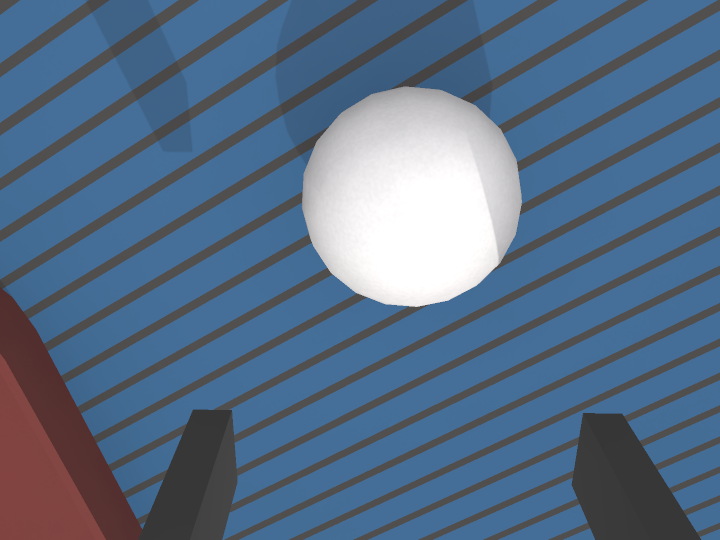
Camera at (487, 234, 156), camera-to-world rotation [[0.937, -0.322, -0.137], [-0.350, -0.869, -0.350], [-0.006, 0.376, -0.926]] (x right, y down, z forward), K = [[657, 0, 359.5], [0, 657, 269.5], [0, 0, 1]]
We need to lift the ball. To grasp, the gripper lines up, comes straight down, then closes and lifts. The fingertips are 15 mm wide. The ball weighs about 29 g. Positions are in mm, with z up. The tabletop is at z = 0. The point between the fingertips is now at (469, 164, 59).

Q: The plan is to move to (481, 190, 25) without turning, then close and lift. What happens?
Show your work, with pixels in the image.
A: Open fingertips: (265, 225) and (551, 228)
Their height above the table: 25 mm
Way in: clear.
The fingers overlap it by 20 mm from their tips.
Width at the pads: 43 mm
Once gripped, the pads press on it about 10° from head-on.
Weight: about 29 g
Center of mass: (410, 198), 6 mm horizontally from the middle of where it's gripped
The pads can hold that.
Answer: It's held firmly, and lifts cleanly.

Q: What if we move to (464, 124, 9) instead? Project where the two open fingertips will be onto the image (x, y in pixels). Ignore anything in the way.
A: (313, 446) and (534, 448)

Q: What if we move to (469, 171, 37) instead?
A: (242, 349) and (534, 351)

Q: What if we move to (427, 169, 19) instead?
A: (97, 369) and (347, 371)

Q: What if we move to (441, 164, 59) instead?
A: (100, 484) and (427, 487)
